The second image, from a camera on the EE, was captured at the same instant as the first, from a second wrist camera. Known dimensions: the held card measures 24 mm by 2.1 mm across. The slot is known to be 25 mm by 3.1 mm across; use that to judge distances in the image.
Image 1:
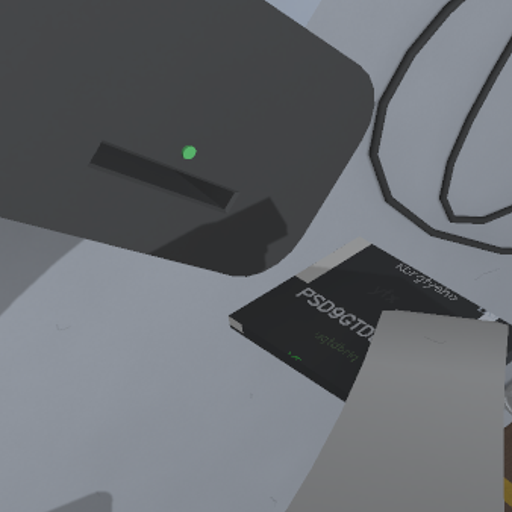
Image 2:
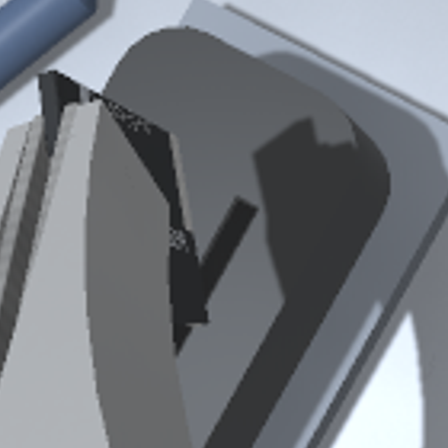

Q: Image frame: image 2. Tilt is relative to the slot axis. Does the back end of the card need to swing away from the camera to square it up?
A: No
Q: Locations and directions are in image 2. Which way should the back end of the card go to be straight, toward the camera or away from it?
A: Toward the camera, by 5.4°.
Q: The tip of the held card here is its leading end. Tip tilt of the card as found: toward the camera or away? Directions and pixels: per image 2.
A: As found, the tip is tilted 5.4° toward the camera.
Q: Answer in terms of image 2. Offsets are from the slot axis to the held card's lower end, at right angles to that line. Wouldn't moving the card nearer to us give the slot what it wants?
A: No
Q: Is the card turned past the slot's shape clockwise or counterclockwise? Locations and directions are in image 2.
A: counterclockwise
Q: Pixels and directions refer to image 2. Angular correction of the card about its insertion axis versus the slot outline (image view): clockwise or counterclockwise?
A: clockwise
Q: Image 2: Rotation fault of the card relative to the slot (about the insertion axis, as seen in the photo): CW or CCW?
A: CCW
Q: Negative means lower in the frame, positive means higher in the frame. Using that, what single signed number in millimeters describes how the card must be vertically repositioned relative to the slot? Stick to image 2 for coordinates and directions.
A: -5.8 mm
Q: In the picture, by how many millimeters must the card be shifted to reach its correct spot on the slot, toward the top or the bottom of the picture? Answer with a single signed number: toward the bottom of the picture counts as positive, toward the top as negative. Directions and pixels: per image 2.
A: +5.8 mm
